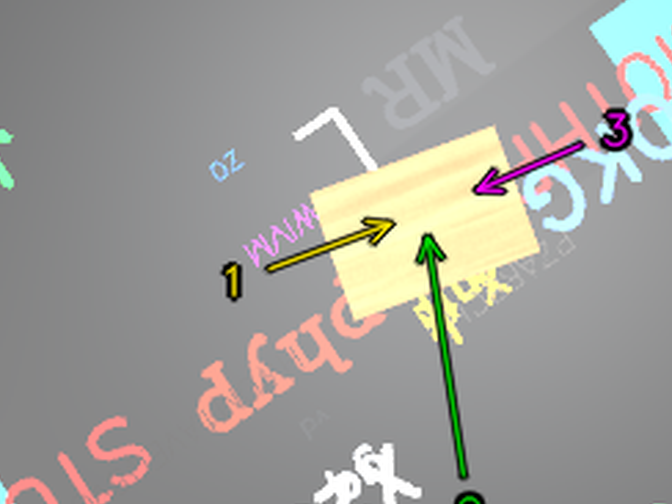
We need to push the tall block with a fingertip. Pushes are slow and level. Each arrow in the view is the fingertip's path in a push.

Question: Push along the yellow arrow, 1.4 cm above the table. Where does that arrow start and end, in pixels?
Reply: From [269, 269] to [390, 224]

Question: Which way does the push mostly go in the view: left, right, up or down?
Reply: right

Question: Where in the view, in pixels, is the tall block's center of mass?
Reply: [424, 215]

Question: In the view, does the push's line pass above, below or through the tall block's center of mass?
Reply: Through it

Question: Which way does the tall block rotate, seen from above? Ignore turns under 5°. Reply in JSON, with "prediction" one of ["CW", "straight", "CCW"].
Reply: {"prediction": "straight"}
